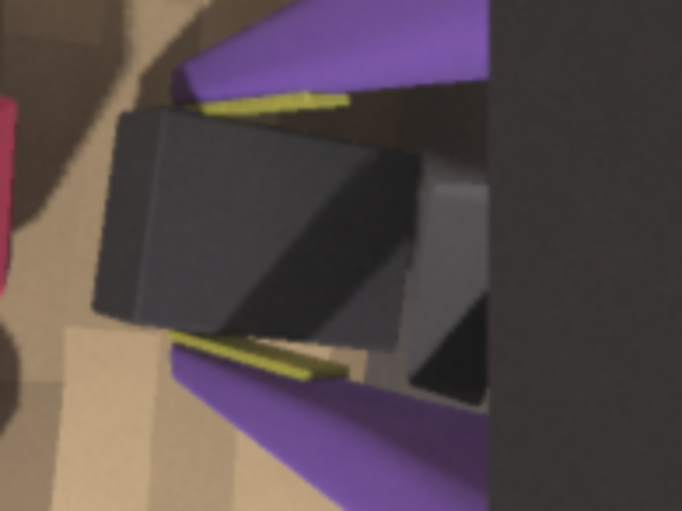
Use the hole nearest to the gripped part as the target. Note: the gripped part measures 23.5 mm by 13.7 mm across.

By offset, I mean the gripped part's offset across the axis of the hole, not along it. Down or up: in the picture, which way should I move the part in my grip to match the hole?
down
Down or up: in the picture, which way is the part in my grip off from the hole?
up
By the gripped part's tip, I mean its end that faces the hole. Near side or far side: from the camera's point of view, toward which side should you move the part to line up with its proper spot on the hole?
Near side
